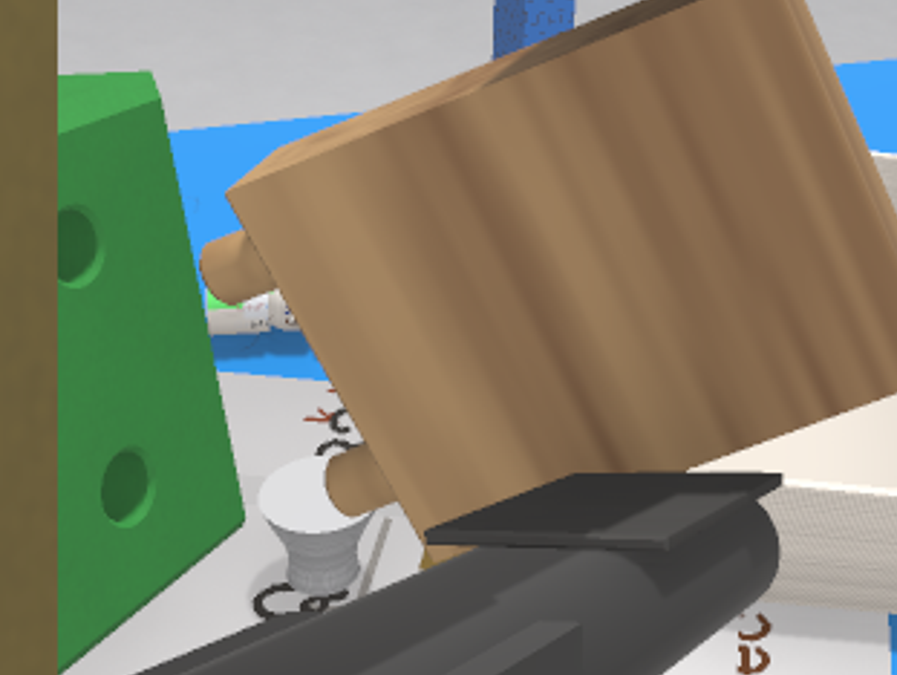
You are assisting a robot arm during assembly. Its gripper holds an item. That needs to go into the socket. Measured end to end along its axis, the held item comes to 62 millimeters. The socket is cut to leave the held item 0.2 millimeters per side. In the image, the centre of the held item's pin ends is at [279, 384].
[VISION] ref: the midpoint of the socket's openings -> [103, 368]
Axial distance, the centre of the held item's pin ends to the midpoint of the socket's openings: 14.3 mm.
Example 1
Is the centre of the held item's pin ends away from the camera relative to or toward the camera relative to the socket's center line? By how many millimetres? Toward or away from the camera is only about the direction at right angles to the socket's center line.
away, 7.1 mm

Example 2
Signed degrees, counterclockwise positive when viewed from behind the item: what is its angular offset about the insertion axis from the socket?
+5.2

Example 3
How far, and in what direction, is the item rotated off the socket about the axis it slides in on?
5.2 degrees counterclockwise

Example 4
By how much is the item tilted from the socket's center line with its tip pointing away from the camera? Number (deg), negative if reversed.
-2.6

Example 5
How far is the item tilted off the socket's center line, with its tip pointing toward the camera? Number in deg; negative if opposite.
2.6

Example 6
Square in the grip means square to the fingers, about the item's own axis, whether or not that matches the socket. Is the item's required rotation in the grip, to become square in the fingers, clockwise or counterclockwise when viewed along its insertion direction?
Clockwise

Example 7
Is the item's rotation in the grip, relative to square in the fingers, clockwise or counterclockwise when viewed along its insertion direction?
Counterclockwise

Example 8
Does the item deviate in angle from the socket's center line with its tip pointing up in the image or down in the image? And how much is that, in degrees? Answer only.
down, 19.9°

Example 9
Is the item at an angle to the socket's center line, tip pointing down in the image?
yes

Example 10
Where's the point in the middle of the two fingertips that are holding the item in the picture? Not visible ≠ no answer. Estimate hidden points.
[679, 227]

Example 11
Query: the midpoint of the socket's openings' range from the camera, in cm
17.2 cm

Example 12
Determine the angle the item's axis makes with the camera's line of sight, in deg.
61.2°

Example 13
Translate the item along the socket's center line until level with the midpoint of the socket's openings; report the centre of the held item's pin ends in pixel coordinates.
[151, 383]

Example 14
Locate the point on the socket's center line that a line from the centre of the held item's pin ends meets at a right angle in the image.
[235, 369]
